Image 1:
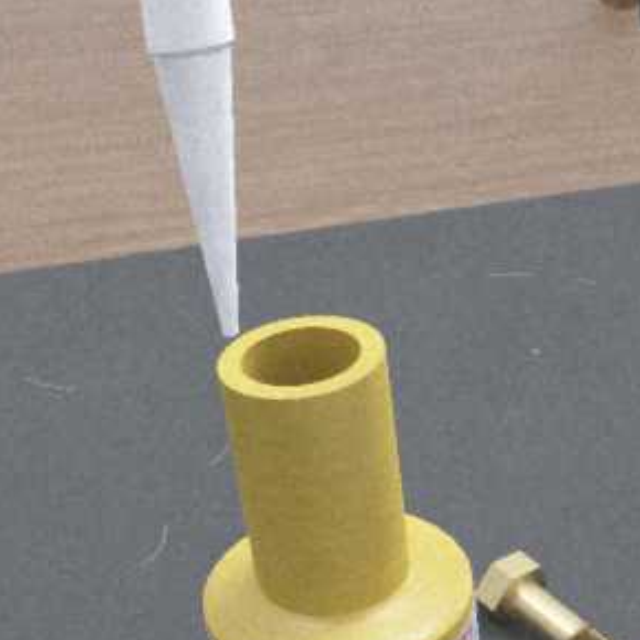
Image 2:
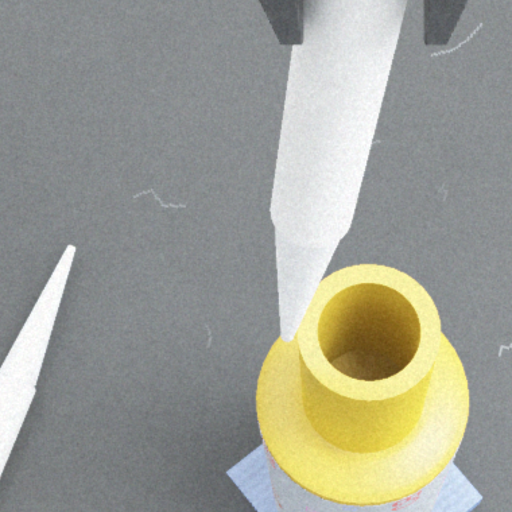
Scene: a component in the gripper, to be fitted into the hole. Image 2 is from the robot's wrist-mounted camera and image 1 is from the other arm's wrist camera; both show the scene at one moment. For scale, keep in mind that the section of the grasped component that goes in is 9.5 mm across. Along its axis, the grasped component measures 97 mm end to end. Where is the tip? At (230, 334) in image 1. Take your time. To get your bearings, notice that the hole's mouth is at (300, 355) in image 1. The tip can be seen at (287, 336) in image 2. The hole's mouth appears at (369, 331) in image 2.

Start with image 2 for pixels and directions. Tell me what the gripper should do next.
Swing the component's back end 6° left and 7° closer to the camera, pivoting on its tip. Move the component 13.2 mm right and 4.4 mm farther from the camera. Then guide it straight in.

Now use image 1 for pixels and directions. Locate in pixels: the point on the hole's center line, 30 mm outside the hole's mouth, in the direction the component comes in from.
(270, 156)

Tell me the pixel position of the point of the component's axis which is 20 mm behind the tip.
(210, 185)

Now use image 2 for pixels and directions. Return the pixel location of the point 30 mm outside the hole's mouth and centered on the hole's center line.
(375, 264)

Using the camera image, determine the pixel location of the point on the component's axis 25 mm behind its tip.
(302, 259)

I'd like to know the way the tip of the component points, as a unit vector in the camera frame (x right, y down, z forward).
[-0.14, 0.39, 0.91]

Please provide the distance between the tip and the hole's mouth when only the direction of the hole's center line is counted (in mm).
10.7

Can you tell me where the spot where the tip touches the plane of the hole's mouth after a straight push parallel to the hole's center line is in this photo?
(289, 356)

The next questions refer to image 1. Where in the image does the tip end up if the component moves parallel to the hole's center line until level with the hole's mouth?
(243, 403)
